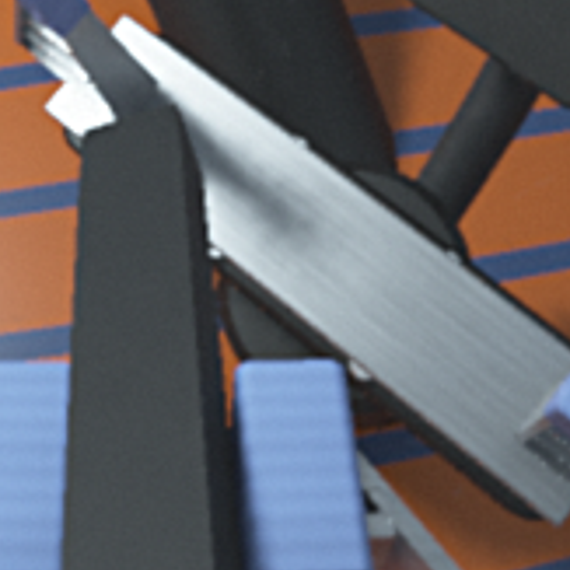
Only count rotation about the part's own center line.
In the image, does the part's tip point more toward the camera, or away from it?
Away

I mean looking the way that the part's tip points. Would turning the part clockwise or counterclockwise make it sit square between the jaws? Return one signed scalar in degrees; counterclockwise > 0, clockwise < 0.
-17

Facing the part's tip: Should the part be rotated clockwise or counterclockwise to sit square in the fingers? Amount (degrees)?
Counterclockwise, 17 degrees
